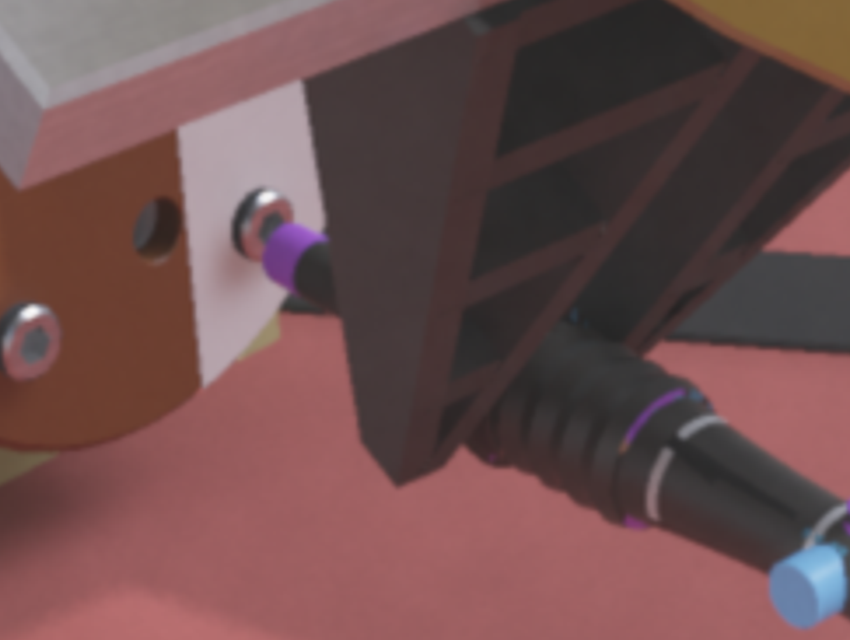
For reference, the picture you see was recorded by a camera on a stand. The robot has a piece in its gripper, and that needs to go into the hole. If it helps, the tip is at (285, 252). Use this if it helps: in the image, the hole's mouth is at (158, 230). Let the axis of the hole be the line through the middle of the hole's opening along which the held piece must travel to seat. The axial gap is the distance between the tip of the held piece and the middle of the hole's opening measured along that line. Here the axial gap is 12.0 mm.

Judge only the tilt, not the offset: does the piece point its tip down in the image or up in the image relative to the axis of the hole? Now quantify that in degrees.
5° up
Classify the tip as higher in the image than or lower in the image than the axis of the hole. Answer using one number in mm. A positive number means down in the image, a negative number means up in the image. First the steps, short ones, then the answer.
Tip at (285, 252), hole at (158, 230)
Gap along the axis ≈ 12.0 mm
Pushed straight in, it lands at (166, 206)
Its miss has a component of 25.1 px up in the image
Scale that way ≈ 14.16 px/mm
Offset = 25.1 / 14.16 = 1.8 mm
Answer: -1.8
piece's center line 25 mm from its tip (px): (532, 387)
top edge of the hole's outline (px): (169, 199)
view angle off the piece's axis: 47°
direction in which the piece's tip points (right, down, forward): [-0.66, -0.46, 0.59]
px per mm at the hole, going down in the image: 14.1
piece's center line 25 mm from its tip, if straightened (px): (556, 357)
